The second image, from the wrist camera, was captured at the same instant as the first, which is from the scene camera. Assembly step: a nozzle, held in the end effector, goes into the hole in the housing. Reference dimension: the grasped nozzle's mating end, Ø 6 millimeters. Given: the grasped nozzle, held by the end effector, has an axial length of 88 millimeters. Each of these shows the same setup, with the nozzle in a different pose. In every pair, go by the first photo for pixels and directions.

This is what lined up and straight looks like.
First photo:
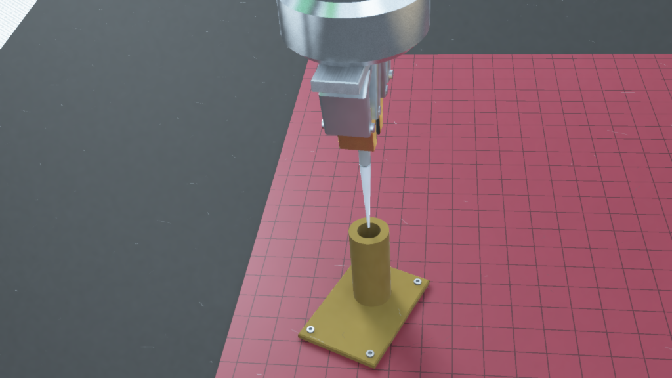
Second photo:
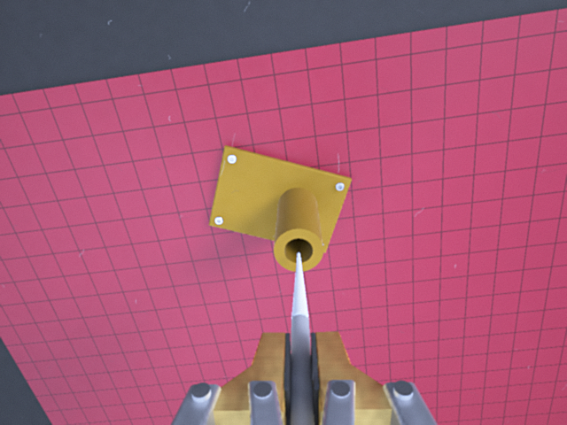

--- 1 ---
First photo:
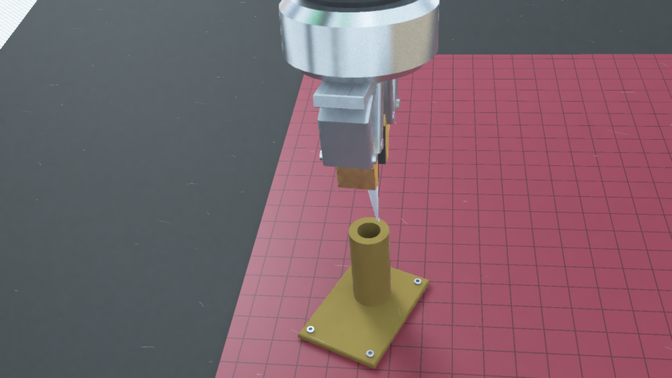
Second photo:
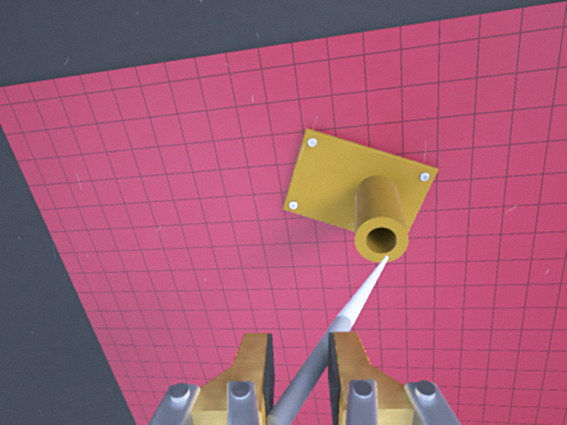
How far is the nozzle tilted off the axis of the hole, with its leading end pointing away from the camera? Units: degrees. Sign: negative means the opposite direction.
22.3
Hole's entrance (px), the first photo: [368, 230]
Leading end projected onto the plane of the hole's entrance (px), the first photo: [378, 228]
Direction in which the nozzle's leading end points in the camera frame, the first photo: [0.12, 0.48, 0.87]
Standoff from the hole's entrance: 5.4 mm

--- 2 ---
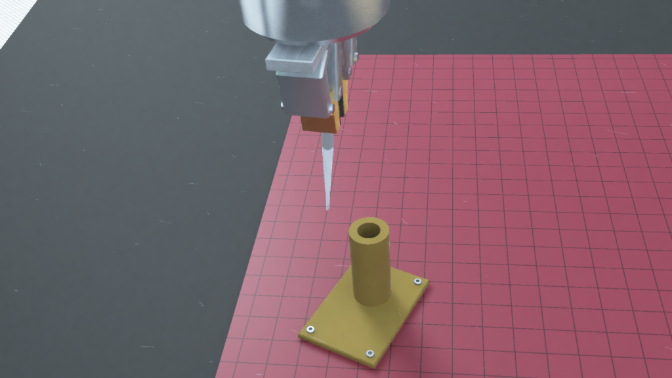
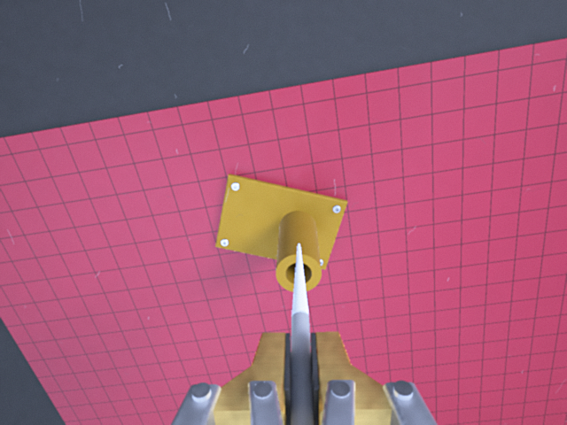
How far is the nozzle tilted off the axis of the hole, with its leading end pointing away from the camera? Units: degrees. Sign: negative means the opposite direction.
1.5
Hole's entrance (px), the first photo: [368, 230]
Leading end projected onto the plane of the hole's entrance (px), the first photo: [329, 225]
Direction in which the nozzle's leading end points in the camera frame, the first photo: [-0.01, 0.76, 0.64]
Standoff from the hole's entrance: 11.4 mm

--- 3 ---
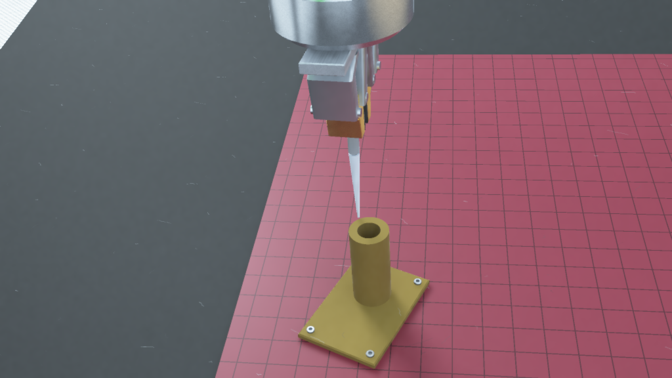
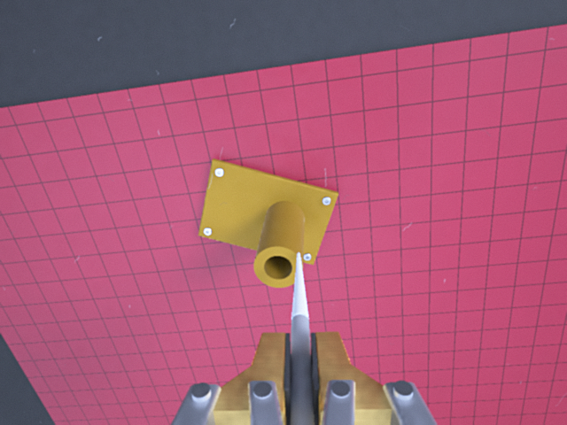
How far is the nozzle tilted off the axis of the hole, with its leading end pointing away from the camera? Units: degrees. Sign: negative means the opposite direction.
-2.5
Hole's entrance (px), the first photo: [368, 230]
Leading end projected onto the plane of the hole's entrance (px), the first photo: [358, 217]
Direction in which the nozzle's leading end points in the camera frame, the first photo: [0.07, 0.80, 0.59]
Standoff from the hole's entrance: 0.5 mm

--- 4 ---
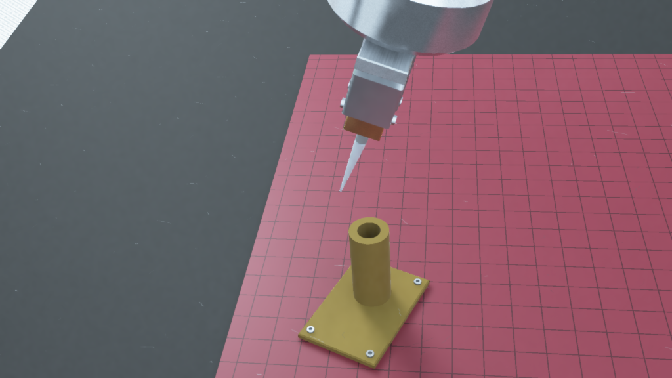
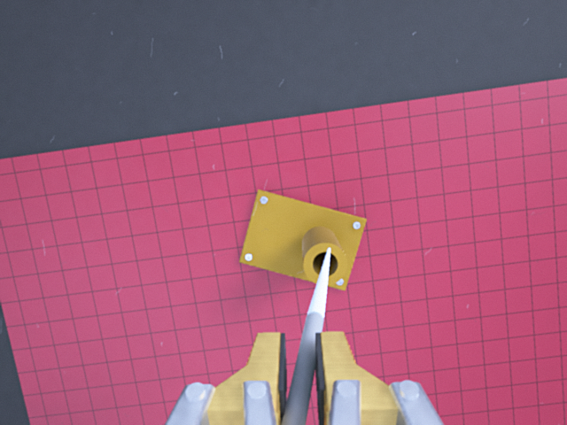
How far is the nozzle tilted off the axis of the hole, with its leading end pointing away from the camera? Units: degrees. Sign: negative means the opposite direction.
16.4
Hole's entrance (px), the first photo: [368, 230]
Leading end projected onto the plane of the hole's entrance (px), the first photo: [343, 227]
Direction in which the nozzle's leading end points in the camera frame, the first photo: [-0.22, 0.57, 0.79]
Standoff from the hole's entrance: 27.2 mm

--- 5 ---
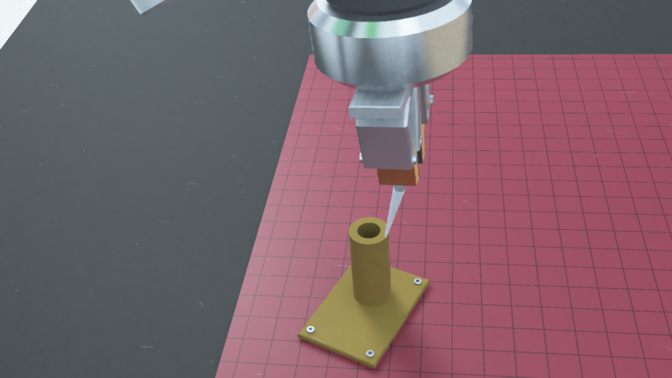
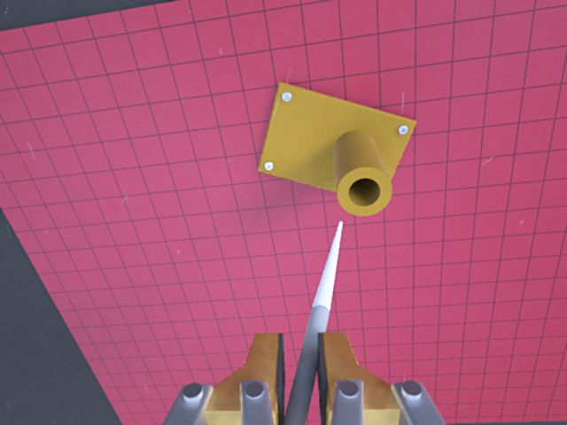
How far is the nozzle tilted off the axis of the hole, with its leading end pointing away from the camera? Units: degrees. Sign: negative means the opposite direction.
14.1
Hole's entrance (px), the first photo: [368, 230]
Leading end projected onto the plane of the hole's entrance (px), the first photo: [385, 244]
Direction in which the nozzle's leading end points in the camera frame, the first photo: [-0.11, 0.60, 0.79]
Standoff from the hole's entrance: 5.6 mm
